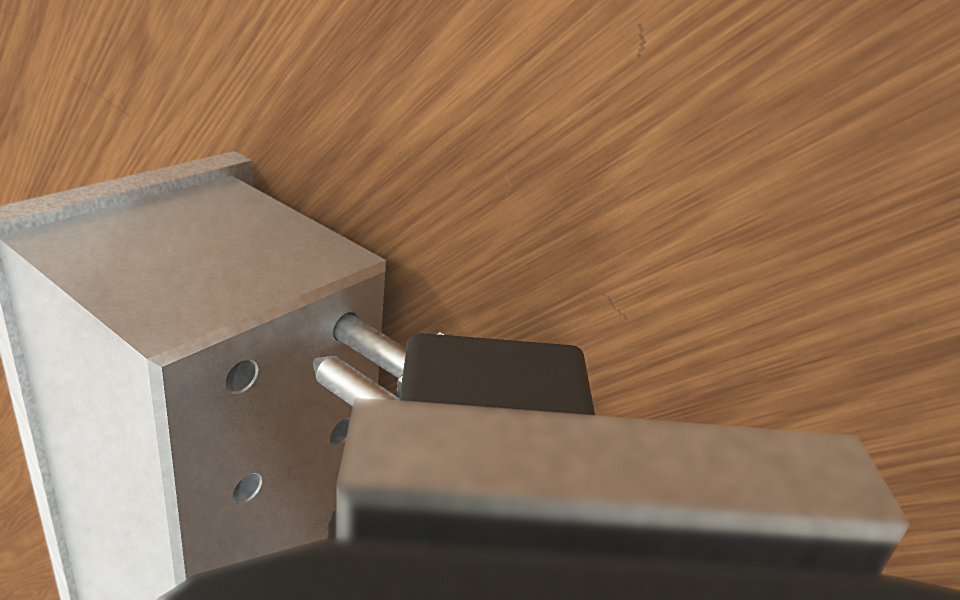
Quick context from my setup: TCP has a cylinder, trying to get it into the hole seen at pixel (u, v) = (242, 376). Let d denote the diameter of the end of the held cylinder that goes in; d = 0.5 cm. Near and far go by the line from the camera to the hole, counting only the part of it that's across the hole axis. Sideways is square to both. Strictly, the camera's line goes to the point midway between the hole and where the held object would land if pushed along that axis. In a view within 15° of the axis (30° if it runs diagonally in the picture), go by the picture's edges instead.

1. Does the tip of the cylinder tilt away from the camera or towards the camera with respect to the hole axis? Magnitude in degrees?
Towards, 1°

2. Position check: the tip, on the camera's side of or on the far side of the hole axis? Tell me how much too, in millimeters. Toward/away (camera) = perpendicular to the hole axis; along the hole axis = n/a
Far side, 4.9 mm

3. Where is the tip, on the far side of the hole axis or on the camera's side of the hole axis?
Far side

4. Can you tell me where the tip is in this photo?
(315, 361)

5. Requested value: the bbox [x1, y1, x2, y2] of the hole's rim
[226, 361, 256, 392]

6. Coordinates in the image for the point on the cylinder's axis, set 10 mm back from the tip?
(357, 390)

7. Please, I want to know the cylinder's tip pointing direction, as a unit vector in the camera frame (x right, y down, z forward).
[-0.77, -0.42, 0.49]

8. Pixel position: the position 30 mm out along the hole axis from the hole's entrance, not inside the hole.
(372, 475)

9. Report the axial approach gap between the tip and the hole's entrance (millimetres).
6.0 mm

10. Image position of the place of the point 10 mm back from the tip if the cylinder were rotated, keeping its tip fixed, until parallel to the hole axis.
(357, 389)

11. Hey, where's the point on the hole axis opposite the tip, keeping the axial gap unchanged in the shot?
(265, 394)

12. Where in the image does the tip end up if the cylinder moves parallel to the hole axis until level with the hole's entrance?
(291, 345)
